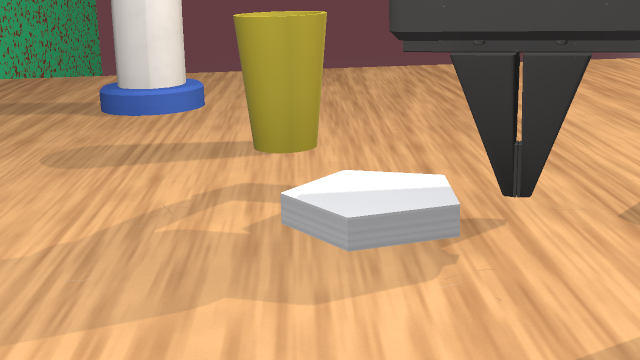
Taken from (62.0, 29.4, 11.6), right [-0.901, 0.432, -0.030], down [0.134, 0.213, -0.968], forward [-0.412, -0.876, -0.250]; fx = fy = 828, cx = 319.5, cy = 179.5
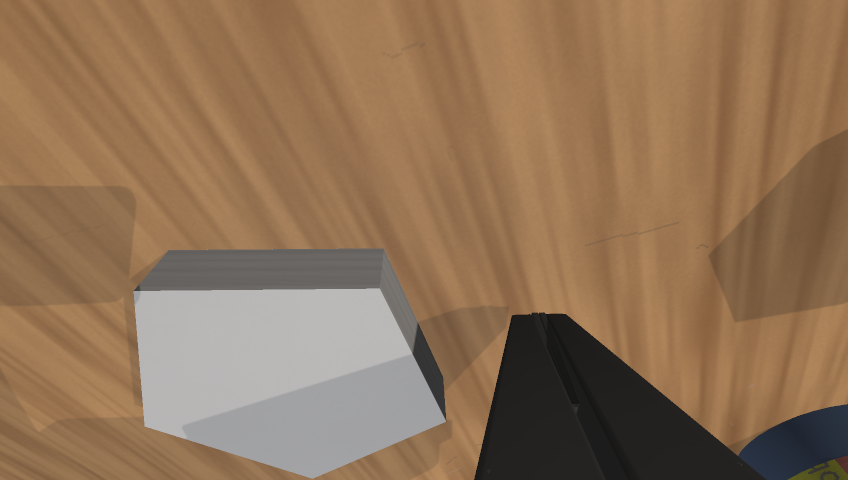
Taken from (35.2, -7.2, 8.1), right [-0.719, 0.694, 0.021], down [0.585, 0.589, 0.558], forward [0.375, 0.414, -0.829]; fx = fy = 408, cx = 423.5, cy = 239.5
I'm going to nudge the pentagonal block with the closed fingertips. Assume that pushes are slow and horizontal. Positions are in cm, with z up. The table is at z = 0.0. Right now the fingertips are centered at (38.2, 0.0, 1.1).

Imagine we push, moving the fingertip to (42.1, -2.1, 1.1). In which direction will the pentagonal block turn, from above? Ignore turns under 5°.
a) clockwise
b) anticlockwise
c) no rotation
c

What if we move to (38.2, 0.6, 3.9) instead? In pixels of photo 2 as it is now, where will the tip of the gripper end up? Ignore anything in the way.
(591, 447)

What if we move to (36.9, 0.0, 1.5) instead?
(589, 307)
